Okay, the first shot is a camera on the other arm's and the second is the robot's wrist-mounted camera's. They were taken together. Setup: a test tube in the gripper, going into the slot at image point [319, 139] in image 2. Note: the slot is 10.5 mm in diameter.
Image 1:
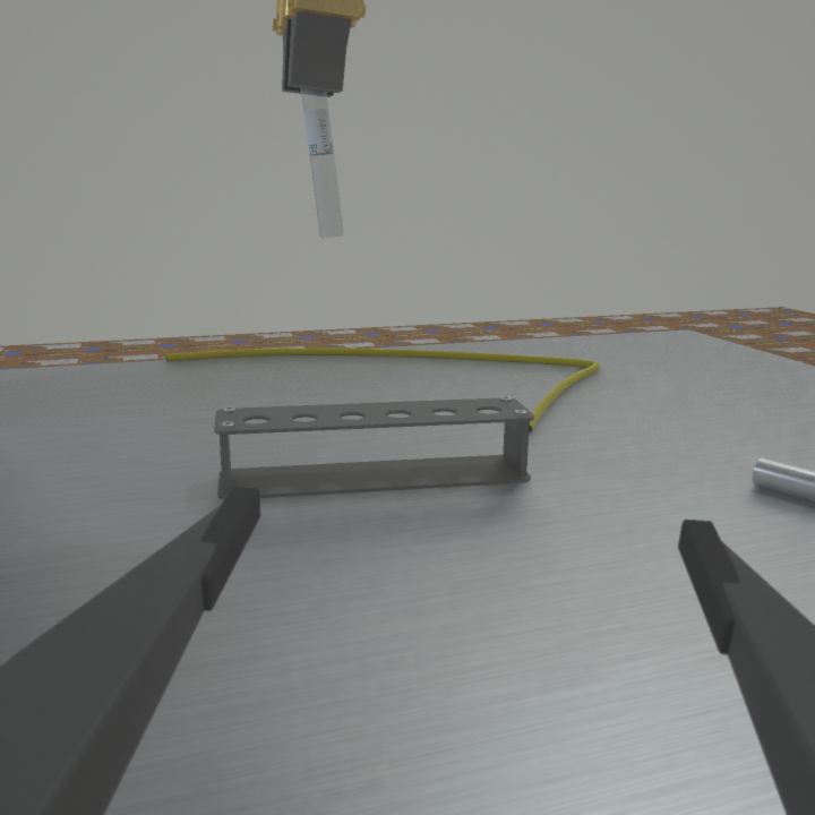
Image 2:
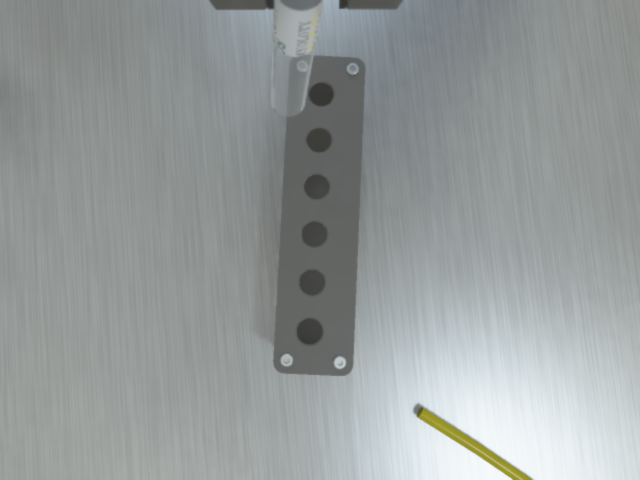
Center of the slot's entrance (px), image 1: (304, 417)
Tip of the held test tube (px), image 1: (332, 236)
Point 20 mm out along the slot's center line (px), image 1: (303, 370)
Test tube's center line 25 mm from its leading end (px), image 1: (323, 169)
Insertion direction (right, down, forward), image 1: [-0.01, 0.96, 0.28]
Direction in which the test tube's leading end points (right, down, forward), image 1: [0.11, 0.97, 0.22]
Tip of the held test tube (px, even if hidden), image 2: (288, 102)
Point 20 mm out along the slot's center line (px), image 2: (319, 124)
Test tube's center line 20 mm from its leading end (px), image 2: (291, 63)
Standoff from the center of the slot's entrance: 74.5 mm
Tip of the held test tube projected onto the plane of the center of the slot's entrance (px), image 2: (295, 165)
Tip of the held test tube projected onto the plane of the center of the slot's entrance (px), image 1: (334, 422)
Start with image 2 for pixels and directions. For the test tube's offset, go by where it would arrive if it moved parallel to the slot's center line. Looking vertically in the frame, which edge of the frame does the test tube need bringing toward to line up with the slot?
The top edge
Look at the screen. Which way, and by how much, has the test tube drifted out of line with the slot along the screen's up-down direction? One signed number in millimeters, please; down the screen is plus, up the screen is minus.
+11.2 mm
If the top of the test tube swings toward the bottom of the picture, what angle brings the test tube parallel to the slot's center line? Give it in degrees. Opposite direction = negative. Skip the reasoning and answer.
6.0
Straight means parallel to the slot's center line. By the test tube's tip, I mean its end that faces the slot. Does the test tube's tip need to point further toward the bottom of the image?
No
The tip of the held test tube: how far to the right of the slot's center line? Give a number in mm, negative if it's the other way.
-9.6
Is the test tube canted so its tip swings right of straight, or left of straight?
Left
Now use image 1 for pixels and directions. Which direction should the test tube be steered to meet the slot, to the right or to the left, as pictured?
It should be steered to the left.
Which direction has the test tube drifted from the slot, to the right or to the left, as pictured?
It has drifted to the right.
